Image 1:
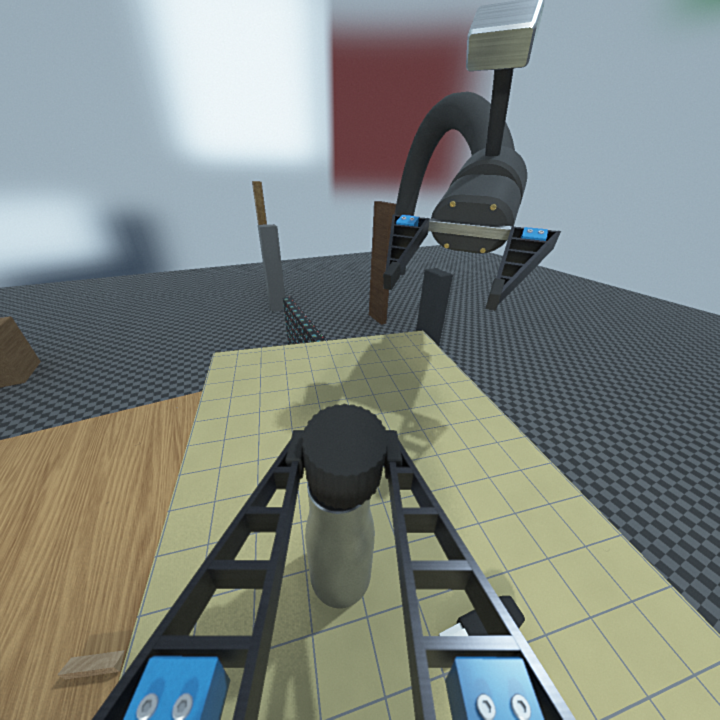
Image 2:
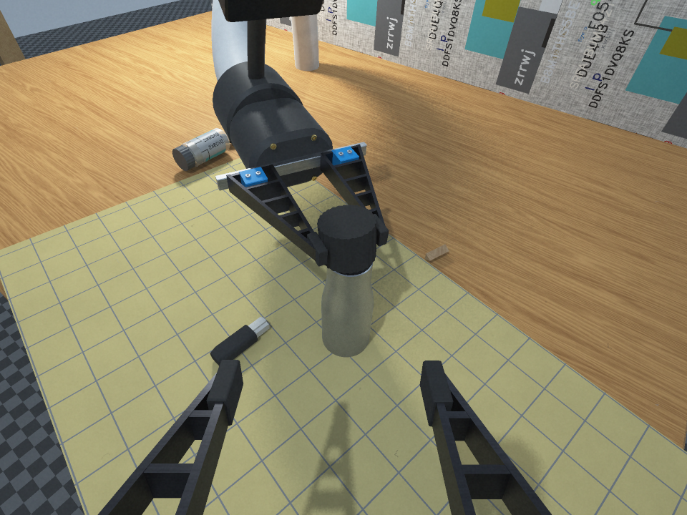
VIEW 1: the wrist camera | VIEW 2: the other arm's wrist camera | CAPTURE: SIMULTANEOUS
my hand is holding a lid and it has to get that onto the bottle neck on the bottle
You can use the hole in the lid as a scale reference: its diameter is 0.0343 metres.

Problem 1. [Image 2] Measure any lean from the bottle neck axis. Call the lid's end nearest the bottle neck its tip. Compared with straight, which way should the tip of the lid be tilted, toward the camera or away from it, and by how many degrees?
Away from the camera, 5°
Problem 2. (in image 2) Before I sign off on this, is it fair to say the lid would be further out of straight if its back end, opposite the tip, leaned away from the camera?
Yes
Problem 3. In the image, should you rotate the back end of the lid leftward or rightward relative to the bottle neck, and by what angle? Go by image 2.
Rightward, 5°
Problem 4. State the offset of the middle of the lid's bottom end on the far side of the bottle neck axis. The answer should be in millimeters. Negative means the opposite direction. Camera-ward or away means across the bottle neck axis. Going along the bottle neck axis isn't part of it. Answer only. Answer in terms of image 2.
-2.7
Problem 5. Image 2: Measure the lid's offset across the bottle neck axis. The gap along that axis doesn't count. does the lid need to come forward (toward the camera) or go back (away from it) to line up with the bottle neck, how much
back, 2.7 mm
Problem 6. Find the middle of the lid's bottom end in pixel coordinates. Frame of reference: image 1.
(343, 470)
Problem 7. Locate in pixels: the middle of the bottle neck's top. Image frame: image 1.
(339, 481)
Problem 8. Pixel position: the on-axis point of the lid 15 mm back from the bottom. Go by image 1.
(344, 453)
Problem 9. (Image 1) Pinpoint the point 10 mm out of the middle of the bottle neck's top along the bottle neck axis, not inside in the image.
(339, 468)
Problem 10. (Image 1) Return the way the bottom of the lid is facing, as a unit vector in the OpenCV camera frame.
[-0.04, 0.78, 0.62]
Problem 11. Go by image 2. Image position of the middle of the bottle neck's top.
(349, 258)
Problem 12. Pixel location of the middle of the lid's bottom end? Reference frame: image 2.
(348, 254)
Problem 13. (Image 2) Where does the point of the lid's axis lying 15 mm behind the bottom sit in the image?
(347, 237)
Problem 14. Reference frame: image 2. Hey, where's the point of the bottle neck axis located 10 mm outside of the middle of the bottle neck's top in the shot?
(350, 248)
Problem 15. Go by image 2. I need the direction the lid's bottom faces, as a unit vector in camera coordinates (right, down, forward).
[0.05, 0.76, 0.65]
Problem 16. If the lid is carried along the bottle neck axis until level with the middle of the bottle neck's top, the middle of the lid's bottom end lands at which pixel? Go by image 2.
(348, 261)
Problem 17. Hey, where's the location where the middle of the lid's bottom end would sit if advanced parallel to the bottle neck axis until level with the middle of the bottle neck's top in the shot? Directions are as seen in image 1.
(343, 478)
